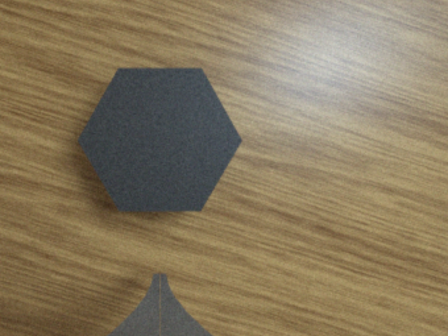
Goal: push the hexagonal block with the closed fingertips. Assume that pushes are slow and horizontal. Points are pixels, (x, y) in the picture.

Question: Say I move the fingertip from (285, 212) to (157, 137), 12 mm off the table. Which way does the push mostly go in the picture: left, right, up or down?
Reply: left

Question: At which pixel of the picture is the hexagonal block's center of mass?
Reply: (160, 141)

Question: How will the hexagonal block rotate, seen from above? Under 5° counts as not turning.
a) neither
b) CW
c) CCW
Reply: a
